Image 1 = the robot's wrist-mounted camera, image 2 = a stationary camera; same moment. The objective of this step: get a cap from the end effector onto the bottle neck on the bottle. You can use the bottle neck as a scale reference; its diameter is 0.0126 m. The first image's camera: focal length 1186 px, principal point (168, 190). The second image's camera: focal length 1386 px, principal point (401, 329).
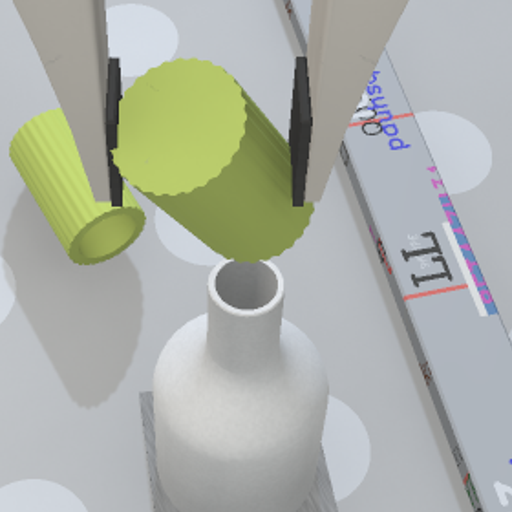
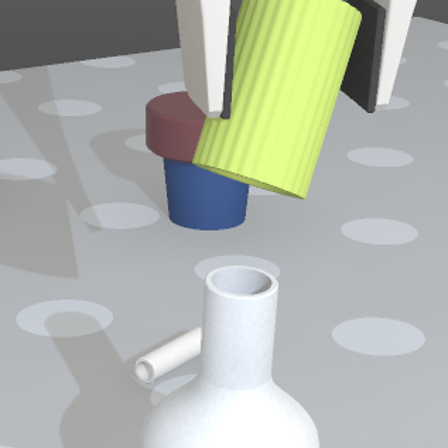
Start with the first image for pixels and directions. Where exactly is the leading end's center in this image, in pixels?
(254, 202)

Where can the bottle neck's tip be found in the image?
(246, 283)

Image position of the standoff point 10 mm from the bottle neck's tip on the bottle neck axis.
(248, 246)

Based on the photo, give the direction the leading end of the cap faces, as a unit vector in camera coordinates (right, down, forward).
[0.39, 0.33, 0.86]

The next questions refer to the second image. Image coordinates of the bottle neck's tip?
(241, 281)

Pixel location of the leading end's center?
(248, 181)

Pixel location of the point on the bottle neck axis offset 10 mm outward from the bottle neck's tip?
(245, 227)

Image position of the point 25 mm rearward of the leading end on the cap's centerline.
(294, 34)

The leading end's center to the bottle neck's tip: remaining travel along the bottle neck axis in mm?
19.0 mm

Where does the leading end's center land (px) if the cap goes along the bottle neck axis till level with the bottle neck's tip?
(241, 285)

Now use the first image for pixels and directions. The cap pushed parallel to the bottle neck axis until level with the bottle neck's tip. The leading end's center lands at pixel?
(249, 275)

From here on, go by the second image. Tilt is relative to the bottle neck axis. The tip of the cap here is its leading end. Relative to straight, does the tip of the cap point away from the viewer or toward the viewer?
toward

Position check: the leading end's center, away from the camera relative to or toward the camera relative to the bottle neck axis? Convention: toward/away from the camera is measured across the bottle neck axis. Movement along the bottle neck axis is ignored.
toward

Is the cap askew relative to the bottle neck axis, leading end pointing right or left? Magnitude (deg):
left, 13.3°

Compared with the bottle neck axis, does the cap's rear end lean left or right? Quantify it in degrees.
right, 13.3°

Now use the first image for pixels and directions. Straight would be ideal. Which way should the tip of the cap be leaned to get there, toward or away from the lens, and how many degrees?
Toward the lens, 20.9°

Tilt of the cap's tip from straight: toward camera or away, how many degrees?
Away, 20.9°
